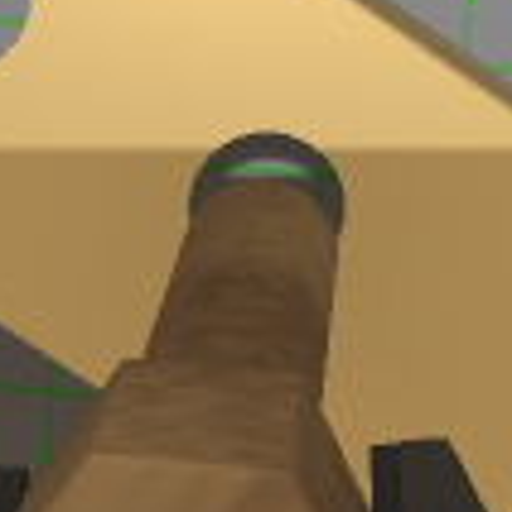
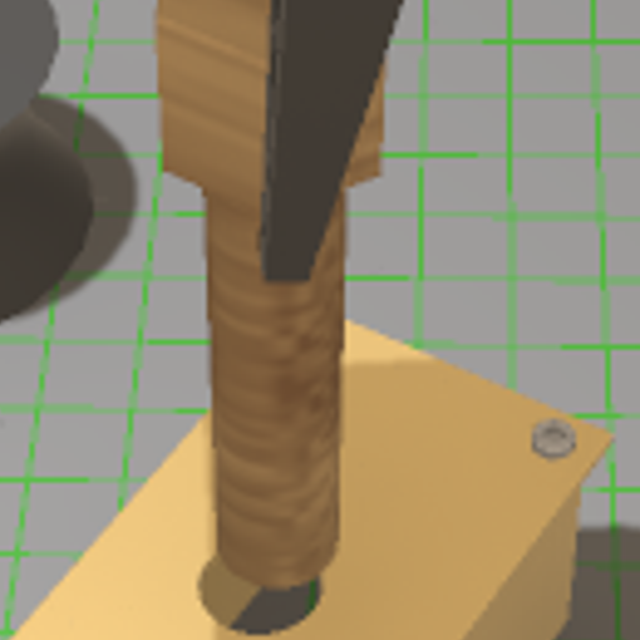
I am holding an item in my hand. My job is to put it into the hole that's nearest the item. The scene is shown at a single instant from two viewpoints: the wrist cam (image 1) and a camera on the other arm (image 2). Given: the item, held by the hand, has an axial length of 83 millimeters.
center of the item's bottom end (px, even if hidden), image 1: [261, 248]
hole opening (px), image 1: [267, 207]
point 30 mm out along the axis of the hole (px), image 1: [256, 292]
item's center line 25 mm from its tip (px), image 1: [243, 330]
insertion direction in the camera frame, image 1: [0.01, -0.23, 0.97]
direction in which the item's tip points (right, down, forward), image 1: [0.04, -0.25, 0.97]
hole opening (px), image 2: [260, 585]
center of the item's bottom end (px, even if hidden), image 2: [277, 549]
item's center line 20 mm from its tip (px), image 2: [276, 437]
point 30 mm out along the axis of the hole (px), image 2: [250, 412]
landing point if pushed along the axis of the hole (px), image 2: [279, 586]
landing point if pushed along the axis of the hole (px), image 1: [263, 230]
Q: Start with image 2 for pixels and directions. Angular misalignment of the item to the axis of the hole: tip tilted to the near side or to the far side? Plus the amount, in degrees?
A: far side, 2 deg
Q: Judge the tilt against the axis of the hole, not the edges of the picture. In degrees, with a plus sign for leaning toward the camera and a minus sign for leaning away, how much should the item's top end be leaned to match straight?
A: -2°
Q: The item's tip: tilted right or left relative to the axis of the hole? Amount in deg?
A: left, 1 deg
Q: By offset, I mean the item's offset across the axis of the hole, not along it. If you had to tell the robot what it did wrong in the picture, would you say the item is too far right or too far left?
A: I'd say it's too far right.
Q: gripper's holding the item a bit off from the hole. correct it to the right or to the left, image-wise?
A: to the left
